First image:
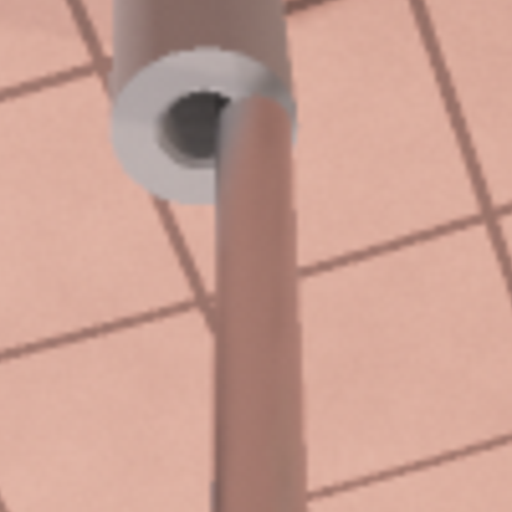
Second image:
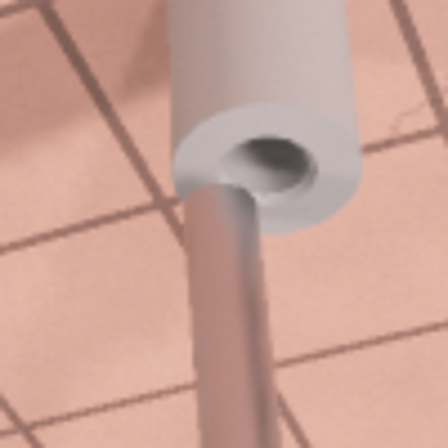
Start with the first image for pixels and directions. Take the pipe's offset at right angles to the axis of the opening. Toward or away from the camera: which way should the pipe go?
Away from the camera
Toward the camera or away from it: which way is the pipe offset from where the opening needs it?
Toward
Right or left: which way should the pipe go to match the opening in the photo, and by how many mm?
Left, 4.3 mm
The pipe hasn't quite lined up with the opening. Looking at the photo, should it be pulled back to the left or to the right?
It should be pulled back to the left.
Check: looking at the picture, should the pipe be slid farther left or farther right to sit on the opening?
Farther left
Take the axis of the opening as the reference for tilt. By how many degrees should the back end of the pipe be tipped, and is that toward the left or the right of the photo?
2°, toward the right.
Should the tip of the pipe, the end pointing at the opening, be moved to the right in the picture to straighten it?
No
